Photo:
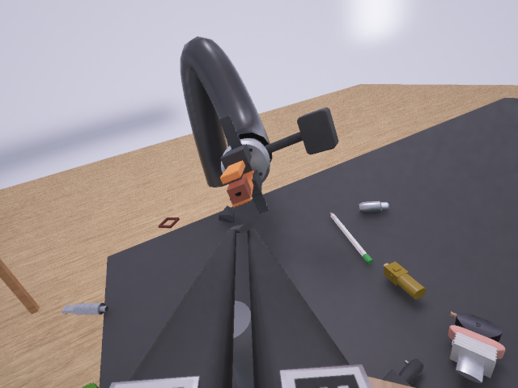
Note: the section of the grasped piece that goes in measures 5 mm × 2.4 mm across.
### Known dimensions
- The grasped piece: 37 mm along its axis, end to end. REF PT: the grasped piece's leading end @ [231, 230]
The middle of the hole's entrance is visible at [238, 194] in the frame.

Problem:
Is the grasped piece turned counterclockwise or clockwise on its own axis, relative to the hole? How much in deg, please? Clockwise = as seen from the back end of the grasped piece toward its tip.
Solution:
Hard to tell from this view: probably between 22° clockwise and 19° counterclockwise. A closer look or another angle would help.
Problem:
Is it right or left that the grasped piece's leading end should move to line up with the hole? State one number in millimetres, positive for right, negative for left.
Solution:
-1.2
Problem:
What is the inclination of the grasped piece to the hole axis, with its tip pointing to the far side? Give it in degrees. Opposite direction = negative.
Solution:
31
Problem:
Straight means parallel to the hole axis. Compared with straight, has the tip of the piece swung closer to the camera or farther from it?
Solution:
farther
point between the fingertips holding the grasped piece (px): [241, 233]
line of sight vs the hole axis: 20°
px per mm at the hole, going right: 1.2
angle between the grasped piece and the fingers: 32°
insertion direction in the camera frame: [0.01, -0.32, 0.95]
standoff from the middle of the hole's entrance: 68.9 mm
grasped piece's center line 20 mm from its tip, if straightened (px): [227, 247]
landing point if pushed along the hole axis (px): [240, 193]
